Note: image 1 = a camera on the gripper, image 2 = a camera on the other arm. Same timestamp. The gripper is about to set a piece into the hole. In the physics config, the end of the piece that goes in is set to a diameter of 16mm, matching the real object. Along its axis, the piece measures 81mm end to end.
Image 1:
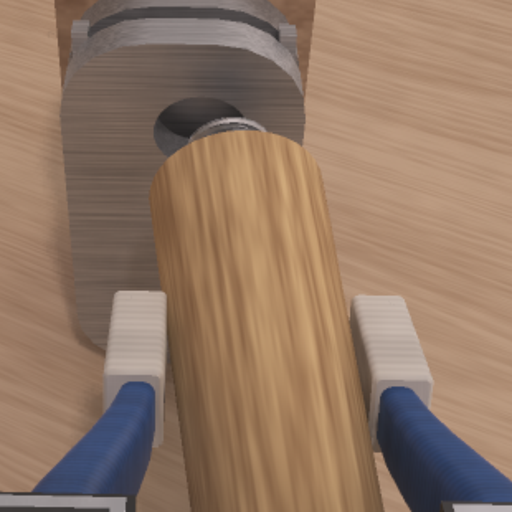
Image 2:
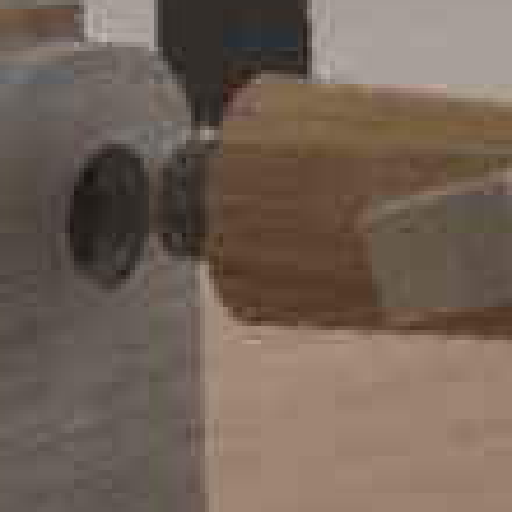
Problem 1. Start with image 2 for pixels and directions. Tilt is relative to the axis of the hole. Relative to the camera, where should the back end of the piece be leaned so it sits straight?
Toward the camera
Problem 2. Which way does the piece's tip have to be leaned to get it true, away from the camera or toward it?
Away
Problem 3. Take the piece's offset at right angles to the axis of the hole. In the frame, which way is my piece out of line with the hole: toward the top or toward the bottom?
top
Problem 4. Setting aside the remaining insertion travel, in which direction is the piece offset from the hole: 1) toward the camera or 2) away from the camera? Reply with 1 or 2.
2
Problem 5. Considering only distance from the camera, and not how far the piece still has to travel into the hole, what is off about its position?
It is too far from the camera
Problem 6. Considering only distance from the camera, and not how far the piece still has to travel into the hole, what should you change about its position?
Move it closer to the camera
